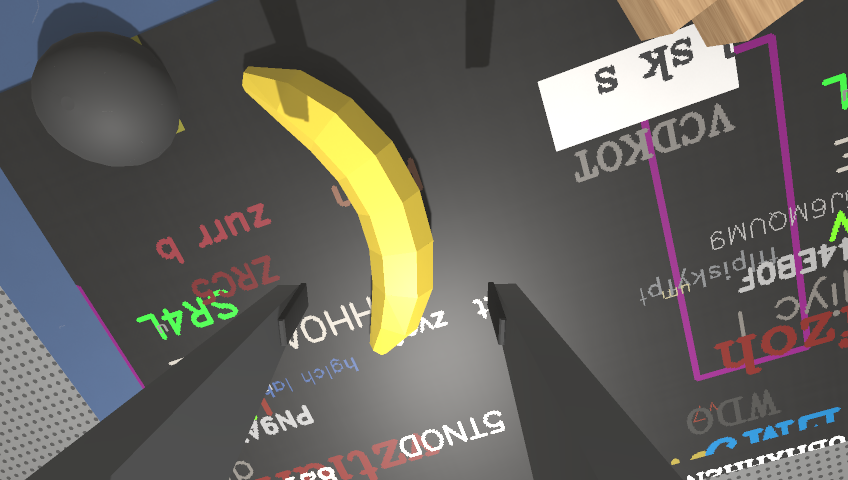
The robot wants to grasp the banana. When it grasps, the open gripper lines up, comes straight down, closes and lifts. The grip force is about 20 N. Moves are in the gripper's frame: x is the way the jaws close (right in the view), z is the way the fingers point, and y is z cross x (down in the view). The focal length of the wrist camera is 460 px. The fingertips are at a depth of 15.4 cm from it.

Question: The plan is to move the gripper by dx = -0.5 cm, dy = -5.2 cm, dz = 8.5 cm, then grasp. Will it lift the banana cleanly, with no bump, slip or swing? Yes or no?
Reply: No

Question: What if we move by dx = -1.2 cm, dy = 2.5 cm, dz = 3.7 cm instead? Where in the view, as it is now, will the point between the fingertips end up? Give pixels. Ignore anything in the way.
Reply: [377, 310]

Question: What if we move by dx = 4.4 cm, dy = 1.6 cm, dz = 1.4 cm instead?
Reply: [519, 317]

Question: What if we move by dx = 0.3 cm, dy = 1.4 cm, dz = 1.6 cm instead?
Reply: [409, 309]

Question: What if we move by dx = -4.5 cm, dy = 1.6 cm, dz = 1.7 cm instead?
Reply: [282, 314]
